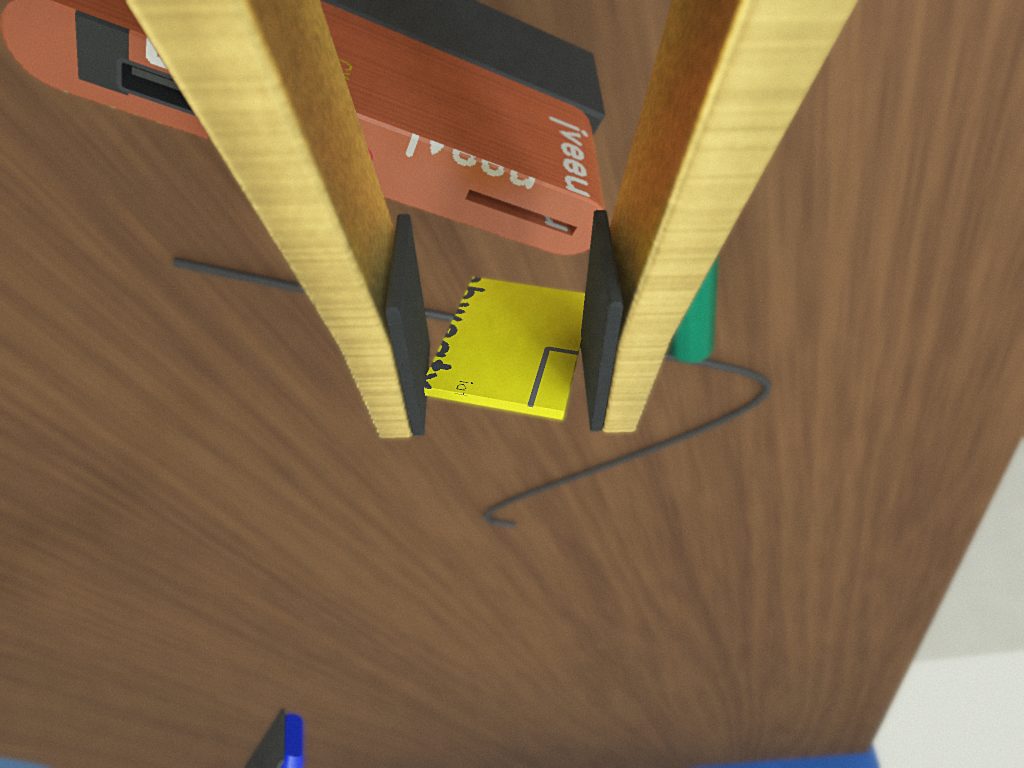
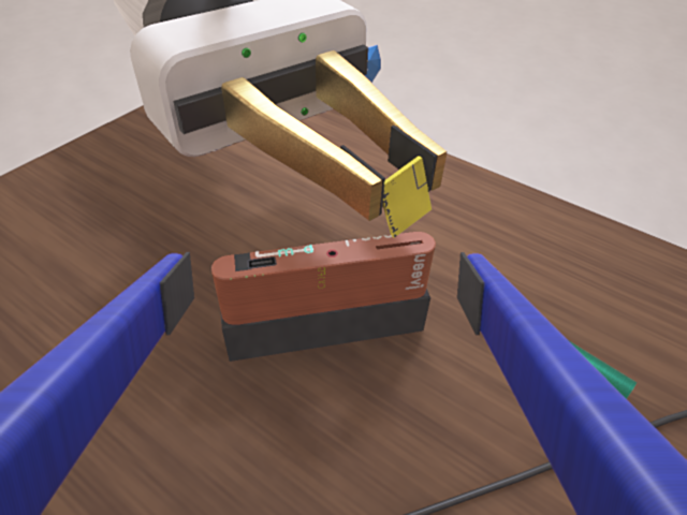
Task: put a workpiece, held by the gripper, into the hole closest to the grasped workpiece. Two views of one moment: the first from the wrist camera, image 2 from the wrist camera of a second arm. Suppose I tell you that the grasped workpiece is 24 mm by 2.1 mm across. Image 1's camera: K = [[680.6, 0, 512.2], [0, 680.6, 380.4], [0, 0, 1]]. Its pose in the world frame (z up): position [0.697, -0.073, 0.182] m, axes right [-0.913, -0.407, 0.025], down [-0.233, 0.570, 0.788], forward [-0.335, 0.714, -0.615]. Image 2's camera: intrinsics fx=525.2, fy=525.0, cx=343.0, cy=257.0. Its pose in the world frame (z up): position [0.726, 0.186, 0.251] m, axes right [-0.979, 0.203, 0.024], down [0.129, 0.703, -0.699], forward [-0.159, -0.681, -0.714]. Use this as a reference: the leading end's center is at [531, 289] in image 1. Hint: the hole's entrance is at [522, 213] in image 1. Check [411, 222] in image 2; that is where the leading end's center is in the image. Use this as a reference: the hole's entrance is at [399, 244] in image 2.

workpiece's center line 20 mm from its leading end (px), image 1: [507, 355]
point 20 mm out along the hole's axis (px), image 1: [526, 280]
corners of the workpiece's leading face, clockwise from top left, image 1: [473, 276], [592, 293], [591, 302], [473, 284]
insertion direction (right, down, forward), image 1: [-0.02, -0.79, 0.61]
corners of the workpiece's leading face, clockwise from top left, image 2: [391, 236], [428, 207], [431, 209], [394, 238]
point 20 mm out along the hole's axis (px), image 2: [403, 214]
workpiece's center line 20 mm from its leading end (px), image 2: [404, 192]
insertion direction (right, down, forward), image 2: [-0.02, 0.70, 0.71]
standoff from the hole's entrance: 17.5 mm
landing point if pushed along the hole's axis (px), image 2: [407, 249]
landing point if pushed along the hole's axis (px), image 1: [528, 231]
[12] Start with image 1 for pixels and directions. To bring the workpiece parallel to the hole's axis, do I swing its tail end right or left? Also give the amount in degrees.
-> 14.3° right
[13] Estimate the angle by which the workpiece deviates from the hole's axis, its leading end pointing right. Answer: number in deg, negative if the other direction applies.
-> 14.3
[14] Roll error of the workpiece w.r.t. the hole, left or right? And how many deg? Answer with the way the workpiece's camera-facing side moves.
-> 24.4° left
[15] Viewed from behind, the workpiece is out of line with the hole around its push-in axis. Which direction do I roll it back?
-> Clockwise
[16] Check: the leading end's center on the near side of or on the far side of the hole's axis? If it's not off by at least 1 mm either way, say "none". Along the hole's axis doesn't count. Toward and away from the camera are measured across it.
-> far side
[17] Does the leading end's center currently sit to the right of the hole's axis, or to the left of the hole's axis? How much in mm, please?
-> 1.0 mm right
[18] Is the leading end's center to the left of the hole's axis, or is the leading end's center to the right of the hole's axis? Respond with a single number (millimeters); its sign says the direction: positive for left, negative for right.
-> -1.0
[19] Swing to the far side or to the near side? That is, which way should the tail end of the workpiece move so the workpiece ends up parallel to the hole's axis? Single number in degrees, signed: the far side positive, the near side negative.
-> 8.5
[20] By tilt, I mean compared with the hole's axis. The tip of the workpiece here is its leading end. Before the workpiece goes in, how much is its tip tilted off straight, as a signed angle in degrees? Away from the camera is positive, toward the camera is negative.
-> +8.5°
